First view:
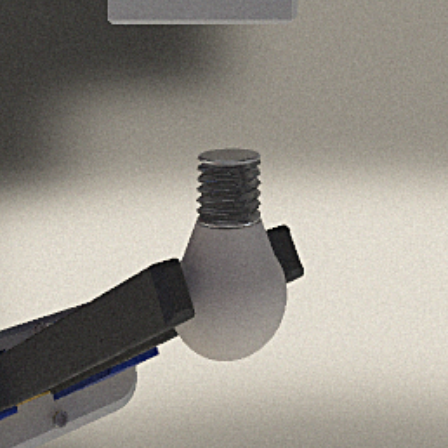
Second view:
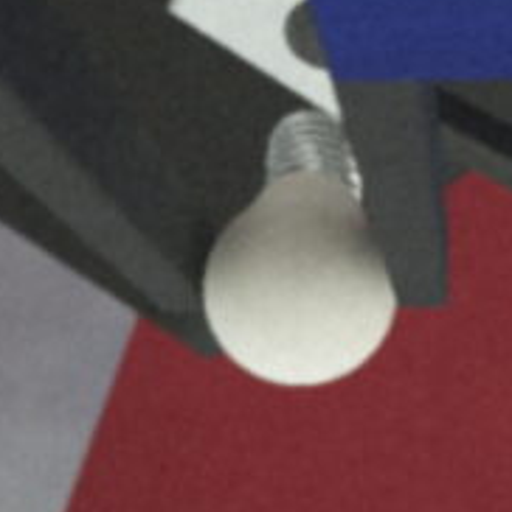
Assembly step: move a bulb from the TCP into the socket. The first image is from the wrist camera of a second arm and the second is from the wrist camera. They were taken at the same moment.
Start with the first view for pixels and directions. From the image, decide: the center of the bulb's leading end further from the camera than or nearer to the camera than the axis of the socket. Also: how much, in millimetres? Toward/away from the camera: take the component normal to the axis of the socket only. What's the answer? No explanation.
0.0 mm
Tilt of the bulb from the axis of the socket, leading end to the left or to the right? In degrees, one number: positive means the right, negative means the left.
0
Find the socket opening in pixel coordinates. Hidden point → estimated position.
(232,21)
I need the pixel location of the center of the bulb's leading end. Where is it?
(229,154)
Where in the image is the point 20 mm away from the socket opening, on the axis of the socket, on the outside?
(231,114)
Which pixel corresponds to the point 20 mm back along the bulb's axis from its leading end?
(228,248)
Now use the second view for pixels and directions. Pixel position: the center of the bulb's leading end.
(318,144)
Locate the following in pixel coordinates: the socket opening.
(329,33)
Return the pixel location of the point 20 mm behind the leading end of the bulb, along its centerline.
(307,237)
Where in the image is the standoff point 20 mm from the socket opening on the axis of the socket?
(320,109)
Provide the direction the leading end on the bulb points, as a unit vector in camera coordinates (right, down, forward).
[0.00, -0.72, 0.69]
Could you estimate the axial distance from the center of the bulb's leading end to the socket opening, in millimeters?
28.5
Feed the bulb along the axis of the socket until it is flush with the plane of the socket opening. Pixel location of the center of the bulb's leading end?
(331,32)
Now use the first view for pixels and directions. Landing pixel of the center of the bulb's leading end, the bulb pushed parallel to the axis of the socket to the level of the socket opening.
(230,21)
